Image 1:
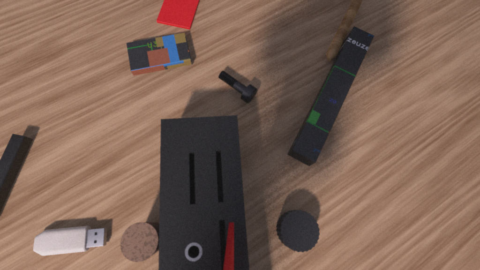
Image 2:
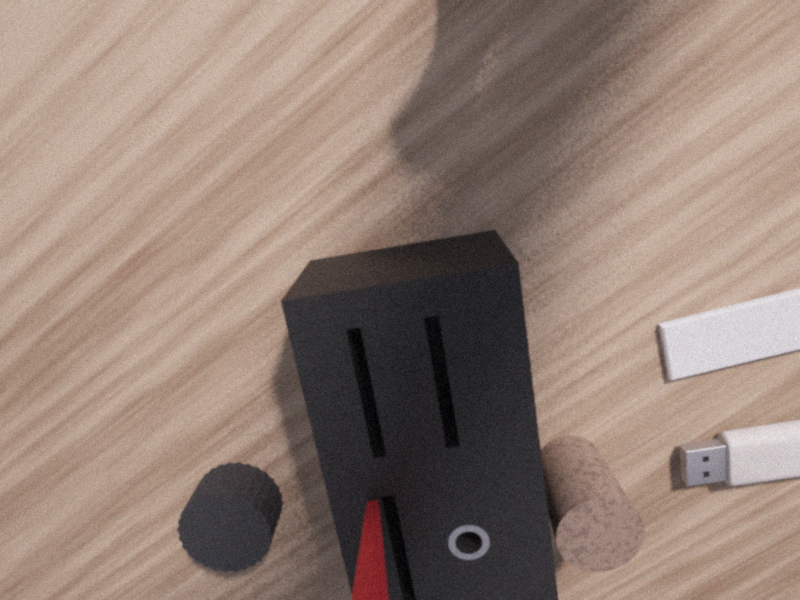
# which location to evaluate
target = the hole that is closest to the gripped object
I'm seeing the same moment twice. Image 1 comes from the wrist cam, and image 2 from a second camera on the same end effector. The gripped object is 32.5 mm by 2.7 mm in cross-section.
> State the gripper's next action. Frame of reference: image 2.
Swing the gripped object's back end 17° away from the camera, pivoting on its tip. Twist it 4° counterclockwise, as seen from its back end. Shift the gripped object 5 mm right and 1 mm toward the camera. Then slide it straight in.
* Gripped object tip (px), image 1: [231, 250]
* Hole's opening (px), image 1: [223, 249]
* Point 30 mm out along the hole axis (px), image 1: [222, 258]
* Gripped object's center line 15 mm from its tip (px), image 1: [230, 263]
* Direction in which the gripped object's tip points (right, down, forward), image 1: [0.00, 0.00, 1.00]
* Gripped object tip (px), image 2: [379, 566]
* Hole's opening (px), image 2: [399, 551]
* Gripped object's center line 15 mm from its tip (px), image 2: [377, 597]
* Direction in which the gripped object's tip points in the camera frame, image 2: [0.00, 0.00, 1.00]
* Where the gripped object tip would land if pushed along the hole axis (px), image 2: [380, 552]
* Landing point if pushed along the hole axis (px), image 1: [231, 249]
